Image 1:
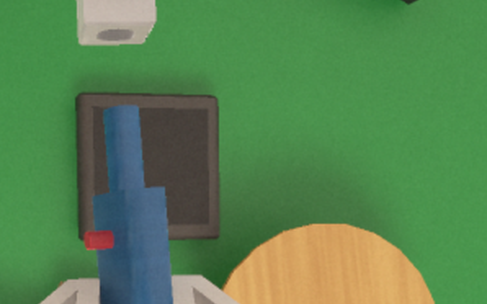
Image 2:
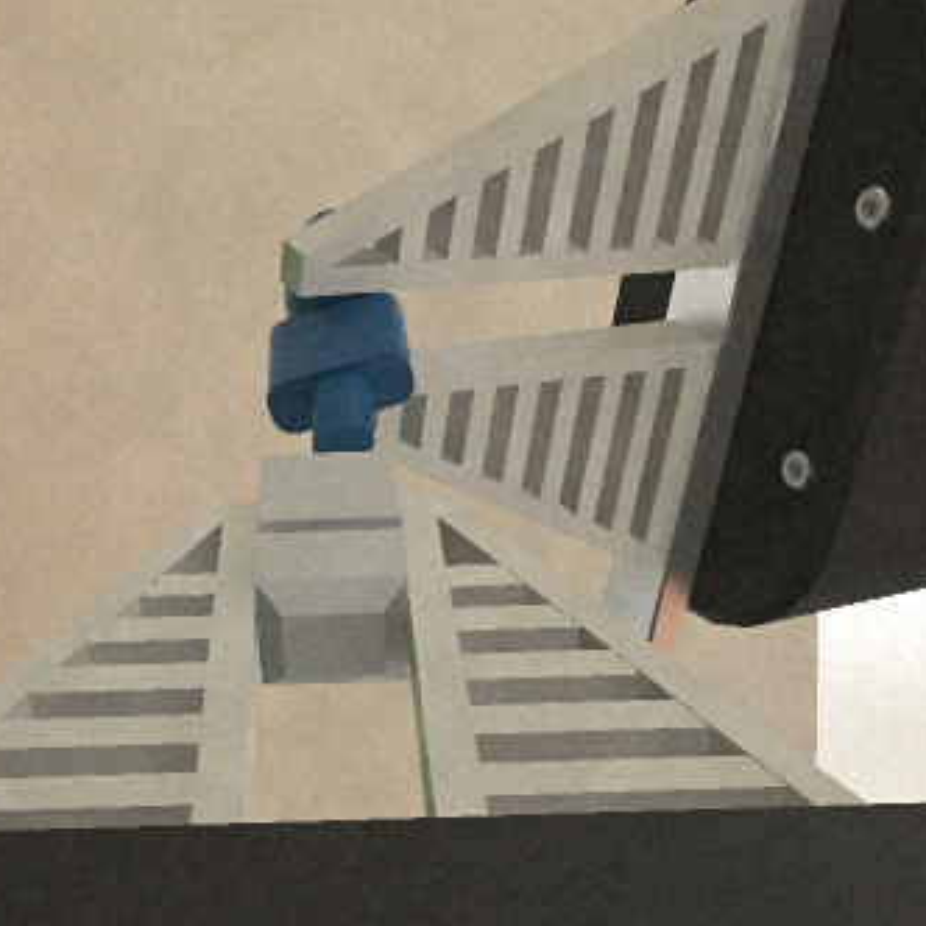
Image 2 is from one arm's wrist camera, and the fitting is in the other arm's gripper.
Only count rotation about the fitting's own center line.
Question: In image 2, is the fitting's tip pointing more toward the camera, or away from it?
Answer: toward
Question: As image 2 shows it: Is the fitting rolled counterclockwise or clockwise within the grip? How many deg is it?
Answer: counterclockwise, 23 deg
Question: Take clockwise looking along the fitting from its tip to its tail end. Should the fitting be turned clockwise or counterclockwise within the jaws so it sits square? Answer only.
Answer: clockwise
